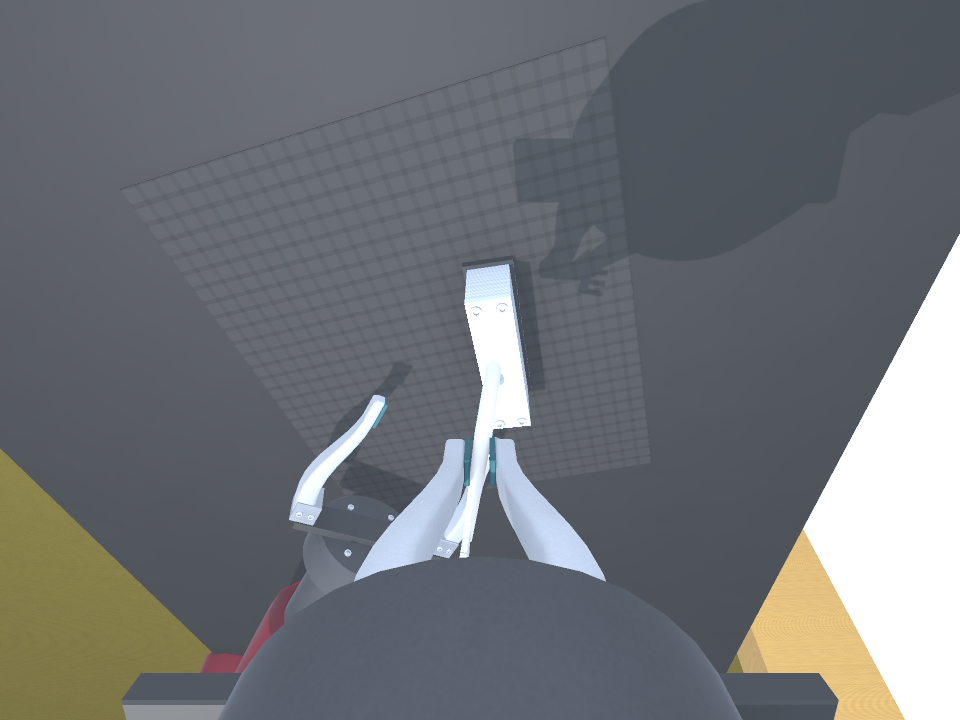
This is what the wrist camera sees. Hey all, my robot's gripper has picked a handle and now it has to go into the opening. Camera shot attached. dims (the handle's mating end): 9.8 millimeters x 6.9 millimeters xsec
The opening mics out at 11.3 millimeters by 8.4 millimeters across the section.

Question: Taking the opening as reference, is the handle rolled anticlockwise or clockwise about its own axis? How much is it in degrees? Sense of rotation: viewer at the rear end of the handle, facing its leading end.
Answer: clockwise, 13°
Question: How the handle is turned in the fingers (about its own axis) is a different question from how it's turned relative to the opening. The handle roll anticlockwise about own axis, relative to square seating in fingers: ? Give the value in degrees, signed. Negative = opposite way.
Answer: -3
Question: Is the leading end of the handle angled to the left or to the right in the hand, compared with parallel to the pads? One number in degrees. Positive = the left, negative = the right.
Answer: -7
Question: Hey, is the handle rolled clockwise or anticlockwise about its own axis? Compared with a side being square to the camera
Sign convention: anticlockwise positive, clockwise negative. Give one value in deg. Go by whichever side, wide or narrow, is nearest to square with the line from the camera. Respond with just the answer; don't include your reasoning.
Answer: 3
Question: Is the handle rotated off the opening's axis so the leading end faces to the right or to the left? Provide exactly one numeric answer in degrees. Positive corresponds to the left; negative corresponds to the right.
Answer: -6
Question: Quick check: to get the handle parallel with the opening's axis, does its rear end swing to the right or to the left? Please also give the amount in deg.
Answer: right, 6°
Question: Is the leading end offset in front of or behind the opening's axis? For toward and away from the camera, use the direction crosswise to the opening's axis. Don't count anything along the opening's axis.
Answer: in front
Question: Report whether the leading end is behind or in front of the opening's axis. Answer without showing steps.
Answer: in front
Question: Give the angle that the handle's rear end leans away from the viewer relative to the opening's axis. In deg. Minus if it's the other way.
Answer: 0
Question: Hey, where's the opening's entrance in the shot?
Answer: [497, 379]
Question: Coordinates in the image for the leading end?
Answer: [494, 364]
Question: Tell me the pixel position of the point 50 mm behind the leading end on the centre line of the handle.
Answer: [481, 447]
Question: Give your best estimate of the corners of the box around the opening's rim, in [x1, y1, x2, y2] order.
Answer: [490, 372, 504, 386]
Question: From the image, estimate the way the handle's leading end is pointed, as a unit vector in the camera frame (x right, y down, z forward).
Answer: [0.12, -0.63, 0.76]
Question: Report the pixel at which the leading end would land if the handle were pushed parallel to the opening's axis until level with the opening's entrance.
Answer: [493, 301]
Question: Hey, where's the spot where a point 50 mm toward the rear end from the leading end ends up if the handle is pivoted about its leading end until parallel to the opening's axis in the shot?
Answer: [495, 447]
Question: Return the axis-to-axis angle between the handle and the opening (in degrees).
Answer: 6°
